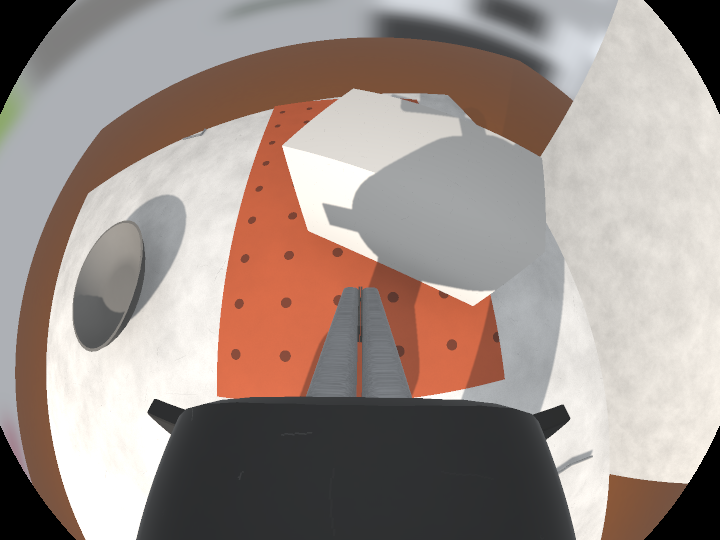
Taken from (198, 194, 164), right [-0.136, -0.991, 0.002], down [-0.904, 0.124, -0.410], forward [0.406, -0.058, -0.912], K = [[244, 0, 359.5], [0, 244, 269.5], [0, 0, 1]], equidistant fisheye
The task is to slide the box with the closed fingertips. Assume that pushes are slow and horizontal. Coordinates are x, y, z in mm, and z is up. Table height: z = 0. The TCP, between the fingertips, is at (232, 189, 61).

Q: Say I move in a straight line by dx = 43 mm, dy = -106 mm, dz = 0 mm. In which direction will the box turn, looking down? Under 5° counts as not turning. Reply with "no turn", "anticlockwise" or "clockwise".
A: anticlockwise

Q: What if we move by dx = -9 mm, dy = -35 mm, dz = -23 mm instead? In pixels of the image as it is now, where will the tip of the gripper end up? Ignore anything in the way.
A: (426, 314)

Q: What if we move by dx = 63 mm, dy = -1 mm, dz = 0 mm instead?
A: (346, 189)

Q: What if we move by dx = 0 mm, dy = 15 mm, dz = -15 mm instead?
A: (331, 307)

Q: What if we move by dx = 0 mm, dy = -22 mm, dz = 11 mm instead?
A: (414, 278)
